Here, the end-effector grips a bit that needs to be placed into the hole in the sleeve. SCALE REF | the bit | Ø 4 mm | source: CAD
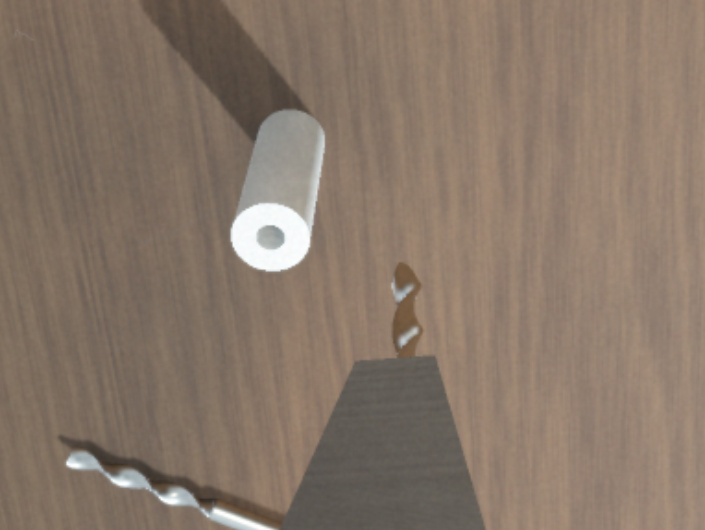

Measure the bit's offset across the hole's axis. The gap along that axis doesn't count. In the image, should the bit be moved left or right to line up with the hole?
Left
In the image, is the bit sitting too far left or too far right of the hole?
Right
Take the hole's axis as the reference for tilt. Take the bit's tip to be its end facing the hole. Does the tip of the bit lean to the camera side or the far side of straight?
It leans to the far side, by 3.0°.
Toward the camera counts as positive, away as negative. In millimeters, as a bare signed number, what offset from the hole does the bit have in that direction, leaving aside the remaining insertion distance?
4.4
